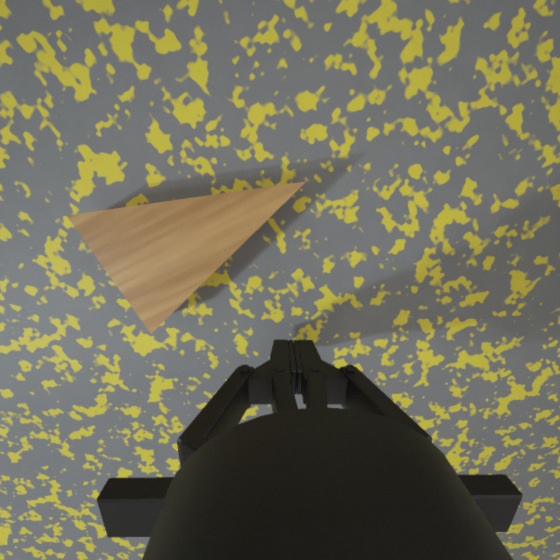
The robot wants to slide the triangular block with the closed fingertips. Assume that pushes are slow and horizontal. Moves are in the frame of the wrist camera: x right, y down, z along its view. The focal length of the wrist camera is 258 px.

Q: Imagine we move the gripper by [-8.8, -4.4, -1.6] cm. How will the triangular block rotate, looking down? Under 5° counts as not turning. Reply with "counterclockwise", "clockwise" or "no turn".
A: clockwise
